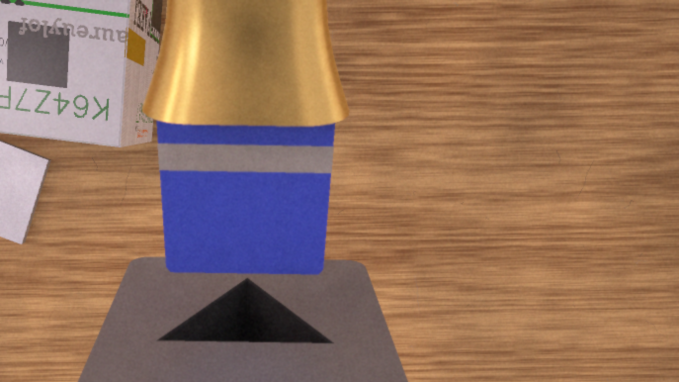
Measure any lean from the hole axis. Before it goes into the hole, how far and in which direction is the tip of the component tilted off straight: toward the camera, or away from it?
7° away from the camera
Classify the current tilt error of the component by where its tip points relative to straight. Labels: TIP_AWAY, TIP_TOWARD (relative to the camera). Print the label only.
TIP_AWAY
